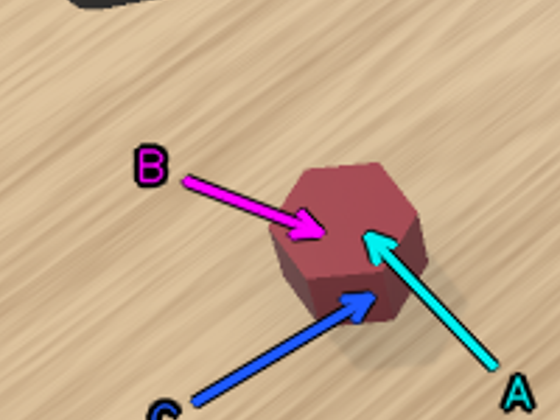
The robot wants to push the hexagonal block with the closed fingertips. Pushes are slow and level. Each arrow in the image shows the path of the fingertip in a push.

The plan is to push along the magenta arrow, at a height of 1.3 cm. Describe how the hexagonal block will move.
It slides along with almost no turn.
